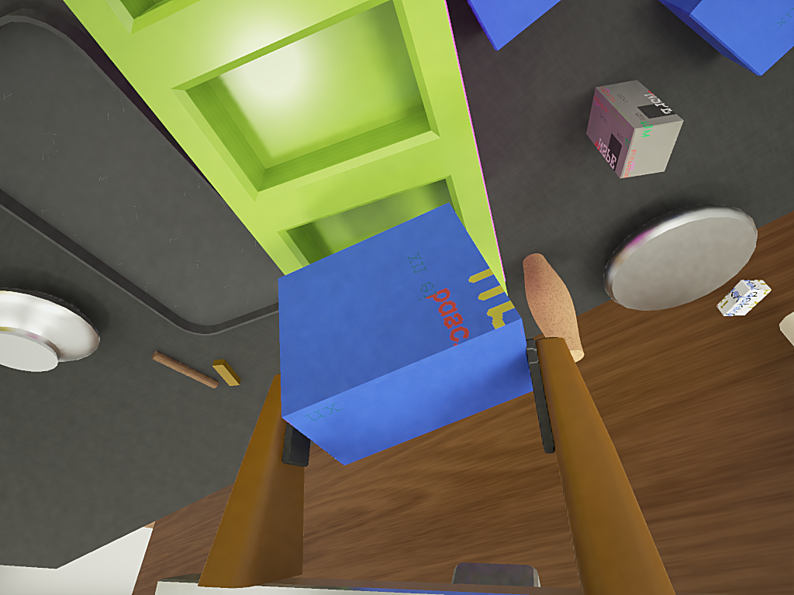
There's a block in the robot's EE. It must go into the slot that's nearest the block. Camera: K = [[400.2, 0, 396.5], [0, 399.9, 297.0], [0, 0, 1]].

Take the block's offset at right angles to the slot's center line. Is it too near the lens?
Yes
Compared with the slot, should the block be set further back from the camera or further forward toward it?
Further back
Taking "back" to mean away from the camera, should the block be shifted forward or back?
back
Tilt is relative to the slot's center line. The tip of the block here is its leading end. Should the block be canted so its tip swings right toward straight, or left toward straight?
Right
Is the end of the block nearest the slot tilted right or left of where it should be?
left
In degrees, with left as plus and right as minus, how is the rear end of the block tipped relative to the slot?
-10.6°
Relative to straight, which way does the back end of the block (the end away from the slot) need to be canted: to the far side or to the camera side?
Far side
